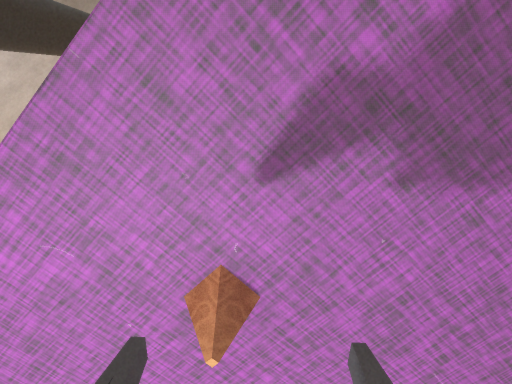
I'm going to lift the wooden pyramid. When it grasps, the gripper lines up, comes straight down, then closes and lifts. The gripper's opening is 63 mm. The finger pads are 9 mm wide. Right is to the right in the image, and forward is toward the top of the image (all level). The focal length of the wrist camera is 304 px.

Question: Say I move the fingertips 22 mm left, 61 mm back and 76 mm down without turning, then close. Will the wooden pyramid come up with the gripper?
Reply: Yes
